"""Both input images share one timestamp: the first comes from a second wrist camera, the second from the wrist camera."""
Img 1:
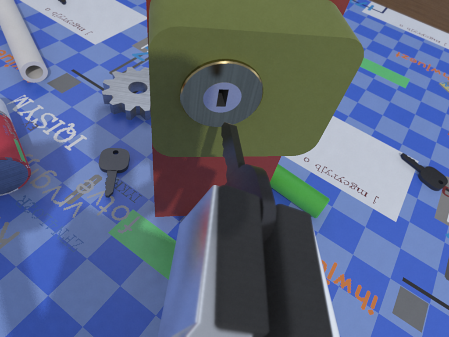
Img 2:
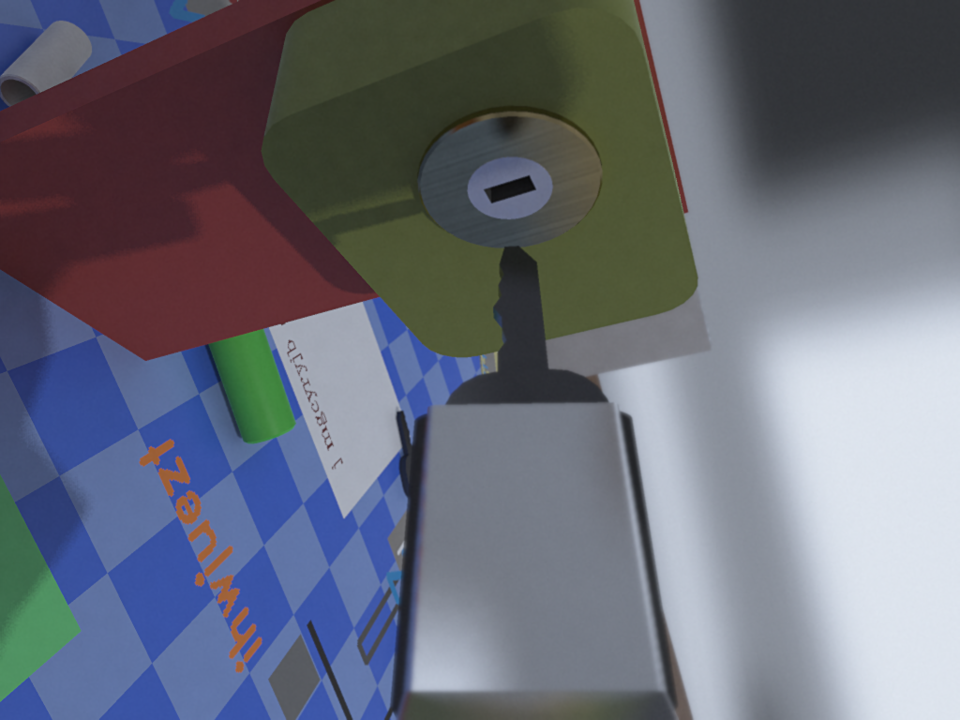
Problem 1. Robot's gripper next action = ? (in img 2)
Roll the gripped key 21° anticlockwise, as seen from its rear end. Then slide it straight in.
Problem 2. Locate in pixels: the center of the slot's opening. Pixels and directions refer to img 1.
[222, 98]
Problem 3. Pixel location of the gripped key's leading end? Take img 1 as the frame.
[226, 125]
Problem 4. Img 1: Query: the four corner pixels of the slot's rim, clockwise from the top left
[218, 89], [228, 89], [225, 106], [216, 106]
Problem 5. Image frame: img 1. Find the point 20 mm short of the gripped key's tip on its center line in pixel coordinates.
[236, 179]
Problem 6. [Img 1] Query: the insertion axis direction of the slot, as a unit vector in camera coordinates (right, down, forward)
[-0.13, -0.79, 0.59]
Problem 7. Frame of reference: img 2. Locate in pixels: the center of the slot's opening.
[509, 189]
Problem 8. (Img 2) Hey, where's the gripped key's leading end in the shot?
[511, 252]
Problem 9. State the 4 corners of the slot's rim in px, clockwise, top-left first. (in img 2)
[483, 189], [529, 174], [536, 189], [491, 203]
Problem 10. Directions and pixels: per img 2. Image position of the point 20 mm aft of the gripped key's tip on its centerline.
[522, 379]
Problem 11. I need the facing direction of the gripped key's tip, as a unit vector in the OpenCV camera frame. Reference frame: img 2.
[-0.04, -0.84, 0.53]
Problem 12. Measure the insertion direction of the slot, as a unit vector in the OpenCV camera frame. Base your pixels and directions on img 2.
[-0.01, -0.85, 0.52]
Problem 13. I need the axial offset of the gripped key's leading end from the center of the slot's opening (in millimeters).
11.9 mm
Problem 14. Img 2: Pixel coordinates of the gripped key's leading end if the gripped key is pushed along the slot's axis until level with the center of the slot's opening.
[508, 188]
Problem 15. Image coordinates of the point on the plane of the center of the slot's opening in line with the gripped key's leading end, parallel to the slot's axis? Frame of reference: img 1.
[221, 98]
